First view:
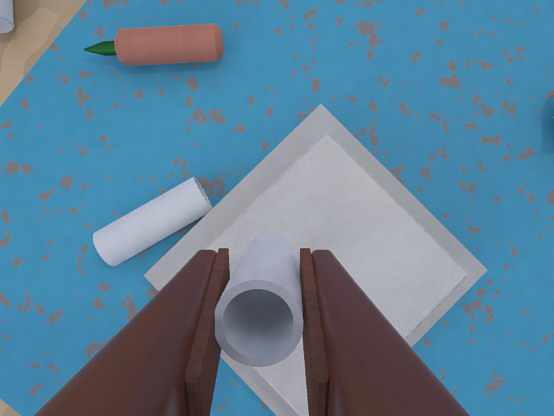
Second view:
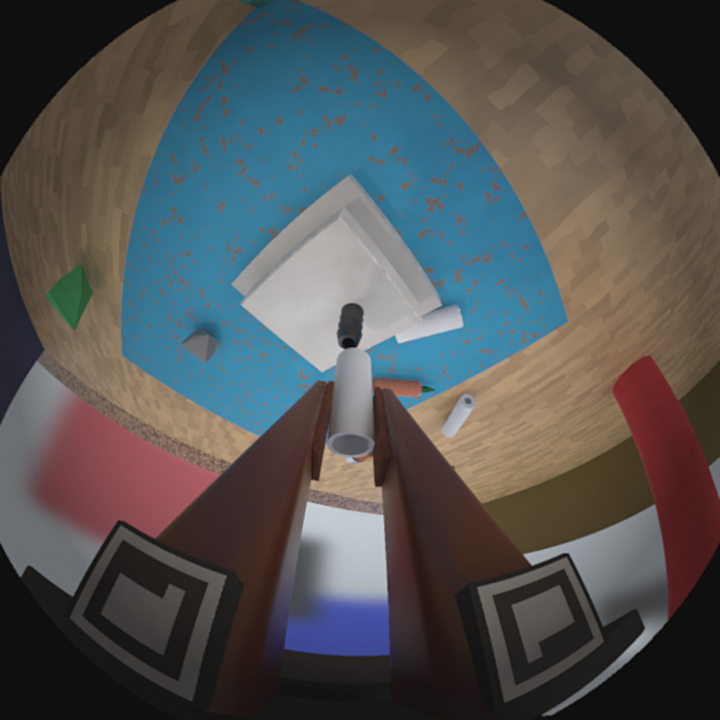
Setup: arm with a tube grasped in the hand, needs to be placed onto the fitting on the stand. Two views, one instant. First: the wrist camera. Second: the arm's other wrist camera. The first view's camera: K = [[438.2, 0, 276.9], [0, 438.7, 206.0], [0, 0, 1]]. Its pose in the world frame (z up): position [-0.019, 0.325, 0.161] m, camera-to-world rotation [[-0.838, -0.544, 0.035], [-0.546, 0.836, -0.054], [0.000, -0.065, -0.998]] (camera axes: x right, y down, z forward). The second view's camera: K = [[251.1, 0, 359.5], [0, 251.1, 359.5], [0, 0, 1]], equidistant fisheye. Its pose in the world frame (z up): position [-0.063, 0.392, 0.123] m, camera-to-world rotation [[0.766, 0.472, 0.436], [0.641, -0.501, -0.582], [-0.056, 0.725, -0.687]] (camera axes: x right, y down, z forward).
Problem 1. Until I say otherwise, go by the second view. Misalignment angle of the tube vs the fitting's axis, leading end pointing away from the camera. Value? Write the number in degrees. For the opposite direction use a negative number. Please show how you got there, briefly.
Leading end at [353, 361]
30 mm back along its center line: [351, 419]
If it were straight, that would be at [346, 428]
The difference has a component of 7.9 px toward the camera
At about 1.48 px/mm, that's 7.9 / 1.48 = 5.3 mm
Its back end leans asin(5.3 / 30) = 10° that way, so its leading end points away from the camera
Answer: 10
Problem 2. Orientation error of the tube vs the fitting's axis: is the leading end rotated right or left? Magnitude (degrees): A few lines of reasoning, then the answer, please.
Leading end at [353, 361]
30 mm back along its center line: [351, 419]
If it were straight, that would be at [346, 428]
The difference has a component of 3.3 px right
At about 3.14 px/mm, that's 3.3 / 3.14 = 1.1 mm
Its back end leans asin(1.1 / 30) = 2° that way, so its leading end points left
Answer: Left, 2°
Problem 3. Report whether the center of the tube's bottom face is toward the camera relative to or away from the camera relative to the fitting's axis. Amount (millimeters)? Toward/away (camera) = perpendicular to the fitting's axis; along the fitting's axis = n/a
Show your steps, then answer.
Leading end at [353, 361], fitting at [348, 342]
Gap along the axis ≈ 2.9 mm
Pushed straight on, it lands at [354, 356]
Its miss has a component of 13.0 px away from the camera
Scale that way ≈ 1.79 px/mm
Offset = 13.0 / 1.79 = 7.3 mm
Answer: Away, 7.3 mm
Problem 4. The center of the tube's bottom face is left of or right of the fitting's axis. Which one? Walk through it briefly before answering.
Leading end at [353, 361], fitting at [348, 342]
Gap along the axis ≈ 2.9 mm
Pushed straight on, it lands at [354, 356]
Its miss has a component of 7.3 px right
Scale that way ≈ 2.51 px/mm
Offset = 7.3 / 2.51 = 2.9 mm
Answer: Right
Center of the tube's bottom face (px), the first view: [270, 261]
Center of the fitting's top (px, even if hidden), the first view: [283, 290]
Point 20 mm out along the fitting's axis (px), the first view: [284, 302]
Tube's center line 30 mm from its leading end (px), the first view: [262, 302]
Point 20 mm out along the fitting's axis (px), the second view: [343, 383]
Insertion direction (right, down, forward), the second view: [0.06, -0.72, 0.69]
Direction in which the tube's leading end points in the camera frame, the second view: [0.00, -0.60, 0.80]
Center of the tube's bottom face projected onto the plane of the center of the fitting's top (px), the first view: [270, 260]
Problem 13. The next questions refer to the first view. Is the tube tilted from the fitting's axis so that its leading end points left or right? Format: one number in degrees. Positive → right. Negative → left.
2
